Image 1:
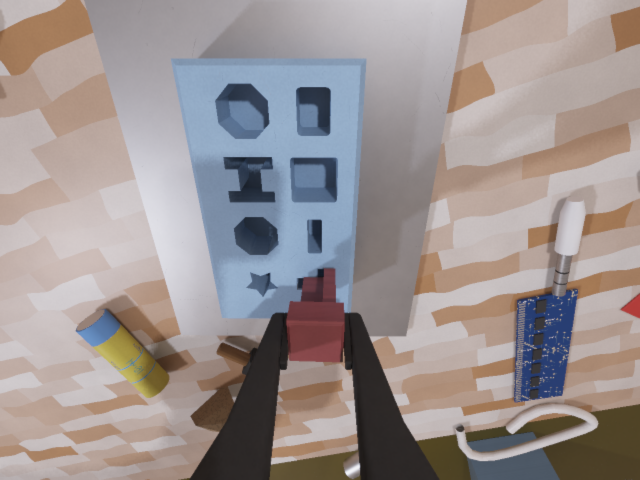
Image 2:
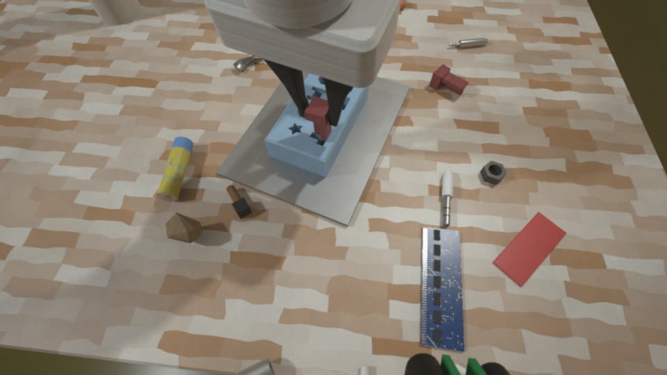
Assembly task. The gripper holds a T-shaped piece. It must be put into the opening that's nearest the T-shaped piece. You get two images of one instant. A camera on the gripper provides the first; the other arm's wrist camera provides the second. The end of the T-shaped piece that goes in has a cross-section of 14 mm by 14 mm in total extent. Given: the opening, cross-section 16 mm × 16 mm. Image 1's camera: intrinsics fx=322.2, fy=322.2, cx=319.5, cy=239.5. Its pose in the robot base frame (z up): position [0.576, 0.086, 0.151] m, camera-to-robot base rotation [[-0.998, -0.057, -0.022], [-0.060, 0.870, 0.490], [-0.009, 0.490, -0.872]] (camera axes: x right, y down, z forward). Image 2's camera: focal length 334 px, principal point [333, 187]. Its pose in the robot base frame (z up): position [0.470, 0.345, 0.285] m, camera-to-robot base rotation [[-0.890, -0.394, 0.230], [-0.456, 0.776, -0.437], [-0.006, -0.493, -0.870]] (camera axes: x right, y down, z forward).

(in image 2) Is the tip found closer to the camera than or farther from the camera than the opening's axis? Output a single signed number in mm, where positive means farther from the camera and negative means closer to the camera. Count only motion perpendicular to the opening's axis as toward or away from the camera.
1.8
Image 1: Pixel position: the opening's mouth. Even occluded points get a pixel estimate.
[315, 283]
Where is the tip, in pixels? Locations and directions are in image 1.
[319, 280]
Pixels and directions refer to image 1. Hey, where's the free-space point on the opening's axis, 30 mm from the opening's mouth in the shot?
[313, 332]
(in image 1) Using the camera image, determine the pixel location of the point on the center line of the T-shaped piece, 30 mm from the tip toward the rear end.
[316, 328]
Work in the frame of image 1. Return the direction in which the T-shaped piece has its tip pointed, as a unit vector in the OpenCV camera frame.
[0.04, -0.49, 0.87]
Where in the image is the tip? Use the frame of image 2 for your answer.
[322, 134]
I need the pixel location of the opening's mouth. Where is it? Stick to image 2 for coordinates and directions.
[318, 136]
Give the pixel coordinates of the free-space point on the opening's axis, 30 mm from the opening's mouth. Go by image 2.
[317, 115]
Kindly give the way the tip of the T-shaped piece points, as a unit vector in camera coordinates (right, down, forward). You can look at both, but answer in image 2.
[0.03, 0.50, 0.86]
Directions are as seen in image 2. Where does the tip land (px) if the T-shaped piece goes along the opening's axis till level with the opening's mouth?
[322, 135]
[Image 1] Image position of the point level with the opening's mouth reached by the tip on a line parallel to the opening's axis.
[319, 278]
